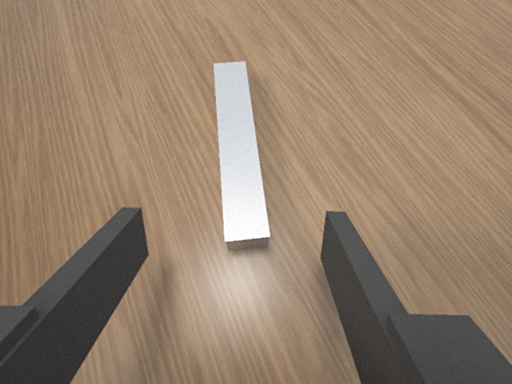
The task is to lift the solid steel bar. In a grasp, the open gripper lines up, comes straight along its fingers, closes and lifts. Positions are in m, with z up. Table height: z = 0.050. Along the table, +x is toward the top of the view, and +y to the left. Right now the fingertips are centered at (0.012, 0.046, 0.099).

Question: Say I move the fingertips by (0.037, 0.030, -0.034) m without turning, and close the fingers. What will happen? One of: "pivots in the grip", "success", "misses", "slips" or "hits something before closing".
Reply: hits something before closing

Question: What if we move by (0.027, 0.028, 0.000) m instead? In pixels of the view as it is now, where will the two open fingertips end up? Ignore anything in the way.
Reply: (96, 178) and (257, 181)

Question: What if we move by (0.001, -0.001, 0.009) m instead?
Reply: (140, 222) and (329, 225)

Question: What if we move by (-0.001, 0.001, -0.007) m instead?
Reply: (148, 238) and (317, 241)

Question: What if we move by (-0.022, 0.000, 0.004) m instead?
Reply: (131, 281) and (331, 285)

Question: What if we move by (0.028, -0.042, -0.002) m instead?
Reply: (241, 179) and (401, 182)

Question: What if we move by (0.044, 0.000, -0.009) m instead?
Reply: (165, 158) and (310, 161)
